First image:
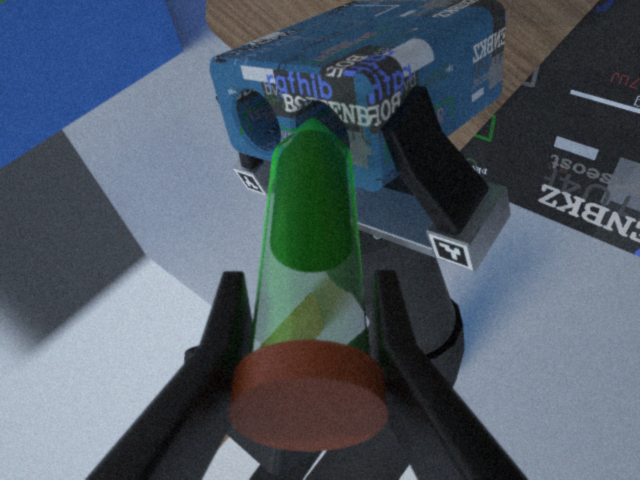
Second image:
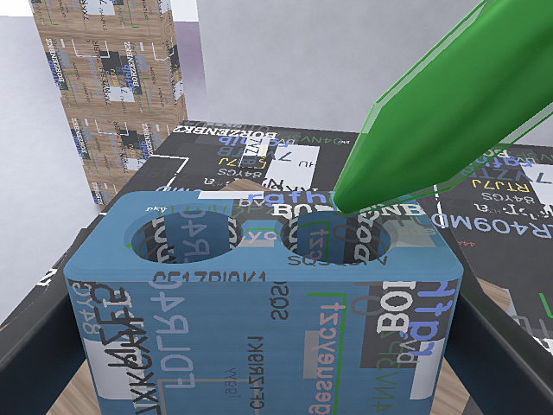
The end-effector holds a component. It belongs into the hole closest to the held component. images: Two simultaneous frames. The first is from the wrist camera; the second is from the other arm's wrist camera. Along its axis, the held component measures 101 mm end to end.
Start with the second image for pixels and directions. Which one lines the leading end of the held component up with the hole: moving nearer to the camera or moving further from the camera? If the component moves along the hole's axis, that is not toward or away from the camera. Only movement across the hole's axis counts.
Nearer

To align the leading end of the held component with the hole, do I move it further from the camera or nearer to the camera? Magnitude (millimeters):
5 mm nearer

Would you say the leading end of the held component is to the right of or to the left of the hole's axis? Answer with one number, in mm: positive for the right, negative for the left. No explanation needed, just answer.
0

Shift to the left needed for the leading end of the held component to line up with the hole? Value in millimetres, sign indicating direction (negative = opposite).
0

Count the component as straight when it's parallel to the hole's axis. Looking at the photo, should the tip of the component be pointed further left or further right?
It should be pointed further right.

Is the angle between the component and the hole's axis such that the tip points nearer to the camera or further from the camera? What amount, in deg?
3.5° further

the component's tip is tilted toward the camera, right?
no
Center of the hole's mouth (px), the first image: x=318, y=136
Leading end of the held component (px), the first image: x=312, y=126
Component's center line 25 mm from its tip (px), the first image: x=312, y=171
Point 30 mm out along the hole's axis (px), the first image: x=254, y=175
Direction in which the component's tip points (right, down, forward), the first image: [0.00, -0.70, 0.72]
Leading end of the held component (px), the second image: x=338, y=207
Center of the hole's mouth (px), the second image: x=335, y=229
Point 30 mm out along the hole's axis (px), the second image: x=344, y=95
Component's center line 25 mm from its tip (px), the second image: x=424, y=134
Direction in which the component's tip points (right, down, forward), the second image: [-0.65, 0.60, 0.46]
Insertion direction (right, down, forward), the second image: [0.00, 0.90, 0.44]
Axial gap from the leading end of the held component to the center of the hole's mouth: 3 mm
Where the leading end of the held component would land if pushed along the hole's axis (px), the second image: x=337, y=219
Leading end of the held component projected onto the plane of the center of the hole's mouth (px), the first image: x=319, y=122

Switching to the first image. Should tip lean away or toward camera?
toward

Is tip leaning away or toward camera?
away
